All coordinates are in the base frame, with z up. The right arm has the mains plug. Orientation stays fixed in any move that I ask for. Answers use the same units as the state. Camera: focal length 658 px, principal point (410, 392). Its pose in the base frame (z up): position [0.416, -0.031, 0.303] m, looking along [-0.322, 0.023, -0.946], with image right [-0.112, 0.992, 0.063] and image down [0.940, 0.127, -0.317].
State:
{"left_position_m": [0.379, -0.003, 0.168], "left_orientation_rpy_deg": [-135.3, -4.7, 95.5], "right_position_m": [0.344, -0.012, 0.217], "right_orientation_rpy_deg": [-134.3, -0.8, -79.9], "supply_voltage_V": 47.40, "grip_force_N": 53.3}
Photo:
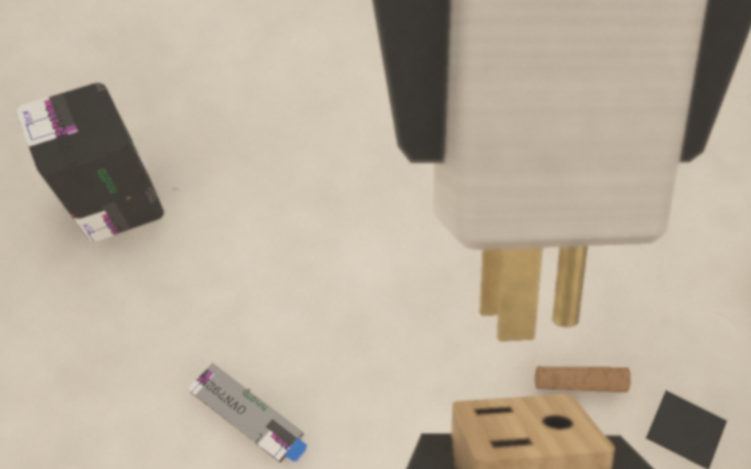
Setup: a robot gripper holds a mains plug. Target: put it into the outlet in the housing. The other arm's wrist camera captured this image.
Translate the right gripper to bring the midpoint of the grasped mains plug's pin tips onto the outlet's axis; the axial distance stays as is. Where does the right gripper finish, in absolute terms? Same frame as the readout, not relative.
[0.344, -0.011, 0.217]
